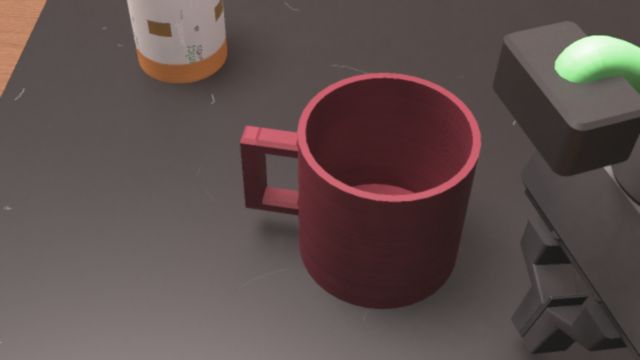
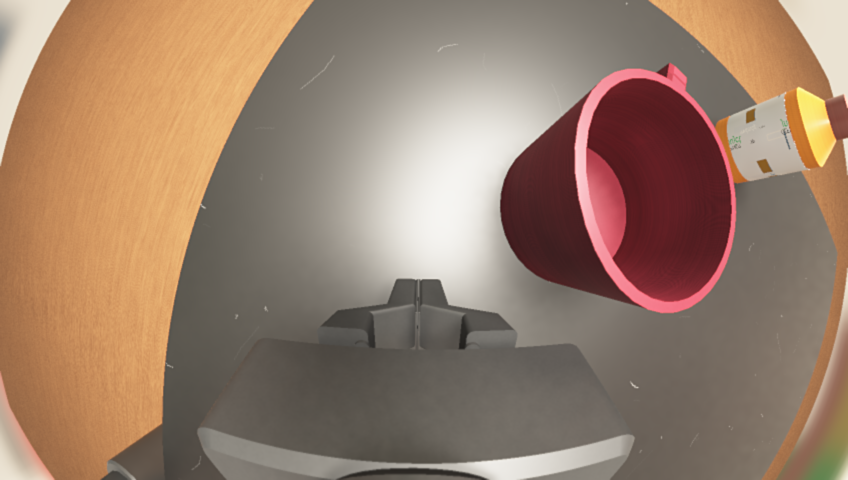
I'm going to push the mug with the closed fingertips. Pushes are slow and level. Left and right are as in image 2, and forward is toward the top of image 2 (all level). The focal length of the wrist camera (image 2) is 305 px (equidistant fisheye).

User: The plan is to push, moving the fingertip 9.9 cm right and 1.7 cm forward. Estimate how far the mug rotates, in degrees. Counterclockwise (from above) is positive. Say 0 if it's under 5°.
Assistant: 50

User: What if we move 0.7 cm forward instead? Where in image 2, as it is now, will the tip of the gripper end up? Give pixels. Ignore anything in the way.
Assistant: [417, 285]

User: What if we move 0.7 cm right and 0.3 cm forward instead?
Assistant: [434, 292]

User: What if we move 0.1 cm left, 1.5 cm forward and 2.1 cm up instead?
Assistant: [413, 271]
